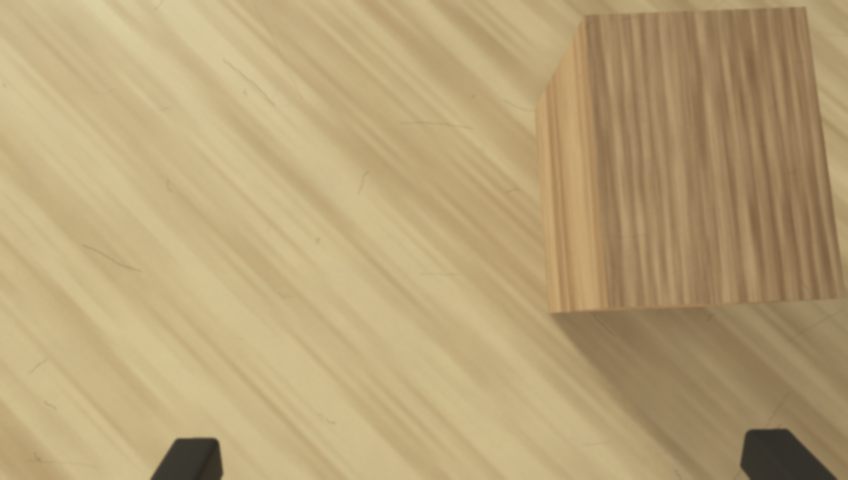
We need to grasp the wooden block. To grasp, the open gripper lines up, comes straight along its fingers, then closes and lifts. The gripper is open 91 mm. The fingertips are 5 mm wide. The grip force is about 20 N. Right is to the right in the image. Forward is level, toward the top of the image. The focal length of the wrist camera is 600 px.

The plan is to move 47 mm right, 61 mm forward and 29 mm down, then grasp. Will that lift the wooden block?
Yes

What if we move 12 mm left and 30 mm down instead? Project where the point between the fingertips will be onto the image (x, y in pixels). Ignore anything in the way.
[417, 424]
